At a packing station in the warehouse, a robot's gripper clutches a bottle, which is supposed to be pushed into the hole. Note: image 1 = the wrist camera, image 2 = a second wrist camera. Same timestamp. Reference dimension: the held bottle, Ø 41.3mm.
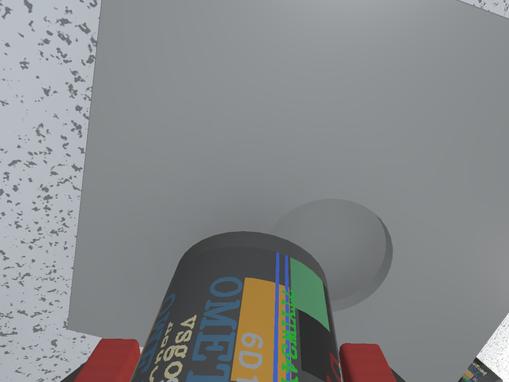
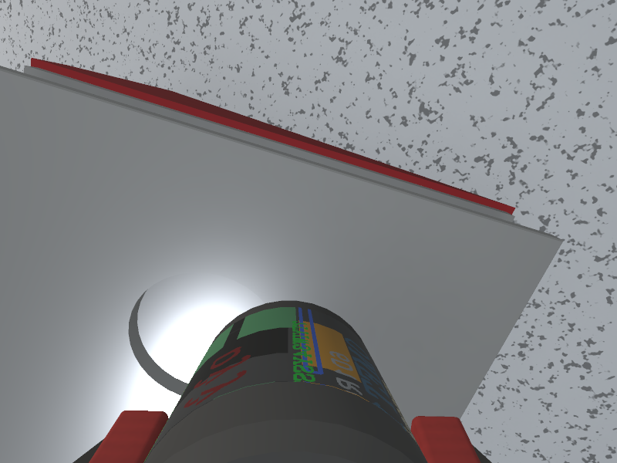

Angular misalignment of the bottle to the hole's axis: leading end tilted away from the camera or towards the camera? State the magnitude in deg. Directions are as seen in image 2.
15 deg away

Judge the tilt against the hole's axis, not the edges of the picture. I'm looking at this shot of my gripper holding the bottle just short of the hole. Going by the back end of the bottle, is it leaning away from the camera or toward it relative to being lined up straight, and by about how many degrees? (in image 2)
Toward the camera, 15°

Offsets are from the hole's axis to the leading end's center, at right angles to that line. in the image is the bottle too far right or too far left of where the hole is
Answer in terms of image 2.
too far right

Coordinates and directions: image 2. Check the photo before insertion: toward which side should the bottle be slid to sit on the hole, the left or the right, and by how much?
The left, 24 mm
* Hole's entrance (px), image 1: x=326, y=259
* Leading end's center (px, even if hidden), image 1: x=251, y=282
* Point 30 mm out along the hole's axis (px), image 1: x=356, y=333
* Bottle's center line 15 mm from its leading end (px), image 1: x=244, y=334
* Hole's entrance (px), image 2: x=204, y=341
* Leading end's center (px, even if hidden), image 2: x=287, y=381
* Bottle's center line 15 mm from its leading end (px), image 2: x=287, y=421
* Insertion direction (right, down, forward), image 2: [0.02, -0.32, 0.95]
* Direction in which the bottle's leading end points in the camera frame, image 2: [-0.05, -0.08, 1.00]
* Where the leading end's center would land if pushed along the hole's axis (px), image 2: x=291, y=345
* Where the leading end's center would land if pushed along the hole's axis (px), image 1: x=252, y=256

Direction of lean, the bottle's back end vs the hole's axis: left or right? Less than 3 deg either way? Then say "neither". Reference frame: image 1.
Left
